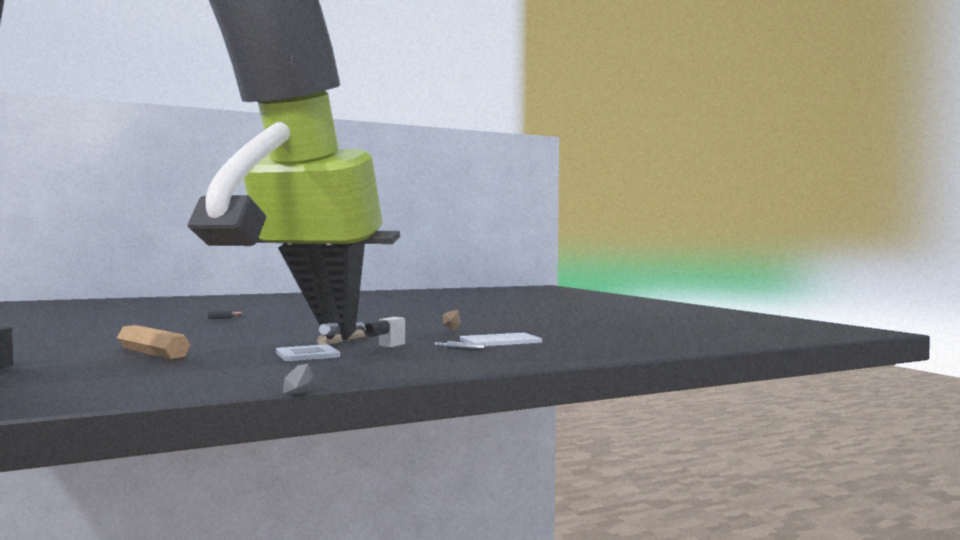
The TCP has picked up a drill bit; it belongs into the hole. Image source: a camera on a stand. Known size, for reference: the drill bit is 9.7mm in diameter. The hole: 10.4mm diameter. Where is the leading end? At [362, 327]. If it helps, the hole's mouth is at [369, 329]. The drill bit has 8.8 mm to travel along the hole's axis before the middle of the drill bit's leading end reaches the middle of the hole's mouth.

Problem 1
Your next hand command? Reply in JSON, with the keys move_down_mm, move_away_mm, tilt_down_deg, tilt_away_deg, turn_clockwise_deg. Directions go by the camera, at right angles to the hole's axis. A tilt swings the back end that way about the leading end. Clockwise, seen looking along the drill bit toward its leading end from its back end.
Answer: {"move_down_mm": 3.7, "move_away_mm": 0.8, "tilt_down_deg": 2, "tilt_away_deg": 19, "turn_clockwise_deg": 0}
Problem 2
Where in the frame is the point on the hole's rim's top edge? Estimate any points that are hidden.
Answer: [368, 324]
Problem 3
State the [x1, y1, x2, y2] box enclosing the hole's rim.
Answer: [364, 324, 373, 335]
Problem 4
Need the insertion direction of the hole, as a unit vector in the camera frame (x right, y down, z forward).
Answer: [0.50, -0.04, 0.86]
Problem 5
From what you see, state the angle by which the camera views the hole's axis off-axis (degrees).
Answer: 41 degrees
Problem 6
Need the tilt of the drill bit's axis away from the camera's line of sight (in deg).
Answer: 22 degrees
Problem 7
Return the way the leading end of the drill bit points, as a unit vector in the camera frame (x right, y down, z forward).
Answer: [0.20, 0.06, 0.98]
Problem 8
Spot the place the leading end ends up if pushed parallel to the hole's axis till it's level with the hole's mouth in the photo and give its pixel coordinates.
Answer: [369, 325]
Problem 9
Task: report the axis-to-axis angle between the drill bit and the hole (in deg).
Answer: 19 degrees
